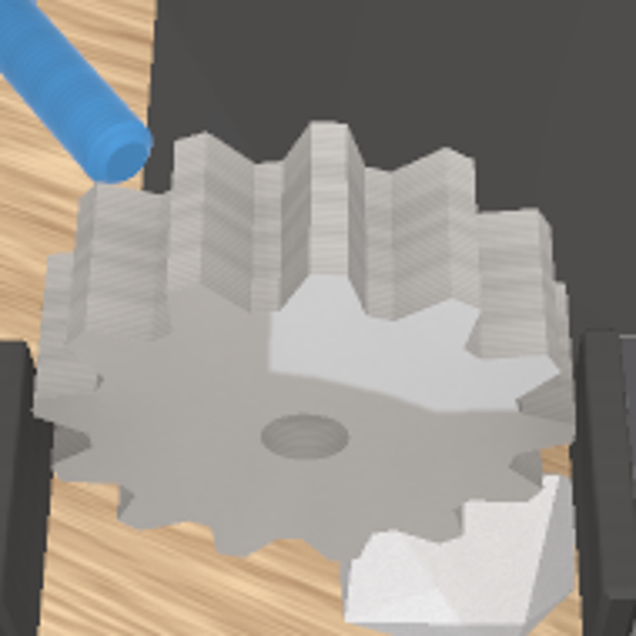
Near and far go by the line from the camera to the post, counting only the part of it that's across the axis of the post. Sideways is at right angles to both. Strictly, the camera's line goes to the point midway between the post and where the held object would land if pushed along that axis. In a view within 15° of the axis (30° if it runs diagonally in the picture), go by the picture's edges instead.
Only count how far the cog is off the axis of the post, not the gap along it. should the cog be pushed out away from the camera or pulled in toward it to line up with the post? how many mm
pulled in toward the camera, 2.0 mm
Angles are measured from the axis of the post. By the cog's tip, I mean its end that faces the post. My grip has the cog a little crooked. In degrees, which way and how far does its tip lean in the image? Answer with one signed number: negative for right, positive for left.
-34°
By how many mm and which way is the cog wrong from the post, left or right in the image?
3.1 mm right
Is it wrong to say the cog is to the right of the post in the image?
No
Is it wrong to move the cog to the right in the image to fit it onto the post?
Yes
